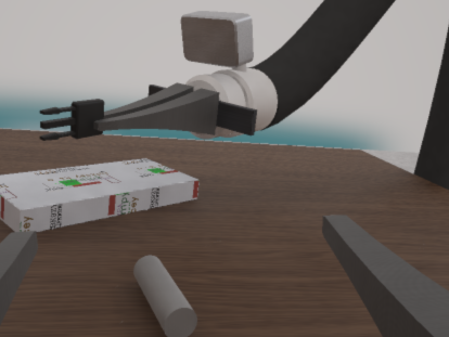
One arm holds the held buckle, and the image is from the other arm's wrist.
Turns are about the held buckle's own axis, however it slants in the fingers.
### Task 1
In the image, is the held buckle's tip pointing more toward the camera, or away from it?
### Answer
toward

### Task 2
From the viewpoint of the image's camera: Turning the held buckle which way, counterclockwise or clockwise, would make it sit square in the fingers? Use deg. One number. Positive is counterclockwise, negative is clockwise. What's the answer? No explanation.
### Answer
0
